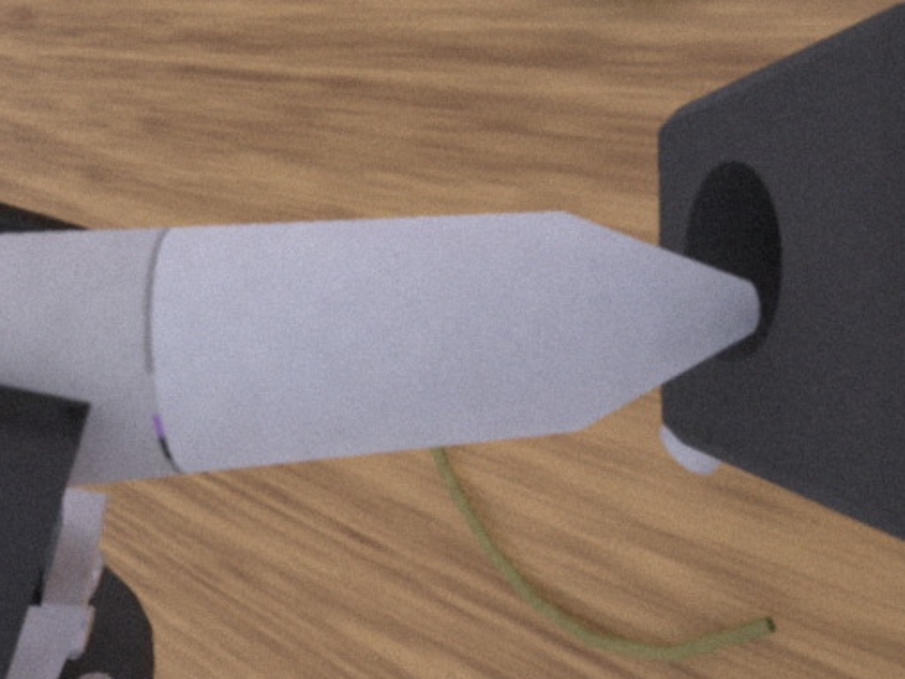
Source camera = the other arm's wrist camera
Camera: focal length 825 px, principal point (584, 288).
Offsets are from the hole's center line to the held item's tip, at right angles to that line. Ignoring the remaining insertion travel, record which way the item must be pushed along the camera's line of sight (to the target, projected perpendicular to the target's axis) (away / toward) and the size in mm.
Away, 5.2 mm
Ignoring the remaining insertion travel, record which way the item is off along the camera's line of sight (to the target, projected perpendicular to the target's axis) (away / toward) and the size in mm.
Toward, 5.2 mm
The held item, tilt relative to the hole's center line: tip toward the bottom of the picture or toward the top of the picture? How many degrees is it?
3 degrees up
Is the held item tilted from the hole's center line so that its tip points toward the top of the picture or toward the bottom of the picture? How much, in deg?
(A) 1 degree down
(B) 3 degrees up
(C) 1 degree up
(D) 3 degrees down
B
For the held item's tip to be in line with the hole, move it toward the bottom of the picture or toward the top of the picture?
Up
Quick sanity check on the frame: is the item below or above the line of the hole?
Below
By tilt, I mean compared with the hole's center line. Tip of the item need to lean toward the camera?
No
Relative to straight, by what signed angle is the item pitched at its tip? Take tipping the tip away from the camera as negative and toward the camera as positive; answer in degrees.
+5°
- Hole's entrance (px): (727, 262)
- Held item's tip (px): (747, 307)
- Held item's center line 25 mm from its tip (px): (449, 329)
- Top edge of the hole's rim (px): (726, 161)
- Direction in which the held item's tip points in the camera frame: [0.97, -0.06, 0.24]
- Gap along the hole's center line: 0.0010 m
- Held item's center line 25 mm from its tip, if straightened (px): (452, 315)
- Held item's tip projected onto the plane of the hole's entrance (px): (757, 306)
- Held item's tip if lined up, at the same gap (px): (718, 262)
